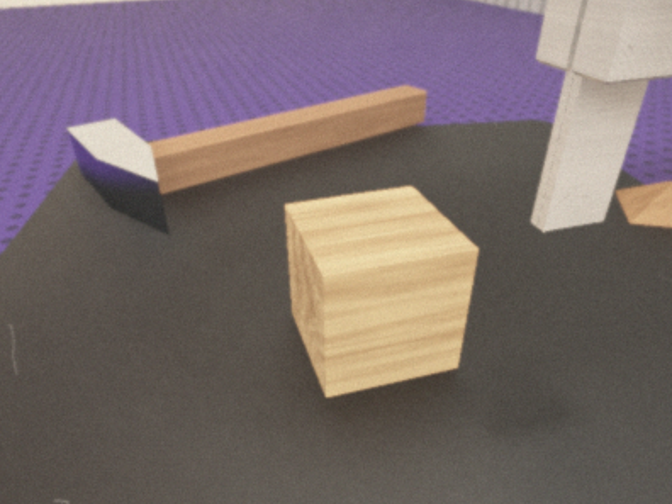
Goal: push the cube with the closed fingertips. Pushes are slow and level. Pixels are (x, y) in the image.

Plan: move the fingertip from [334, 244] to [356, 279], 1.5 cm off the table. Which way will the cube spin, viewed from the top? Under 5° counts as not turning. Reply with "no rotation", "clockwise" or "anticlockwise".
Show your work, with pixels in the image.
In the image, it goes mostly down.
The center of mass is at [371, 286]. Projected to the push's height, it's at [370, 304].
The push's line passes through the center of mass.
Pushing down, through the center of mass, slides it with almost no turn.
Answer: no rotation
